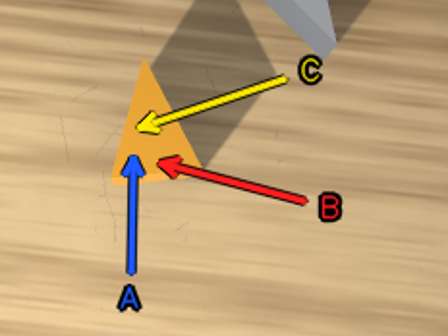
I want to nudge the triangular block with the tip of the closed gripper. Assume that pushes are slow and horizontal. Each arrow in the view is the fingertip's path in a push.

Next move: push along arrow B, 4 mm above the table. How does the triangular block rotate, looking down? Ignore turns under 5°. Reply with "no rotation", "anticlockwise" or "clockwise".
clockwise
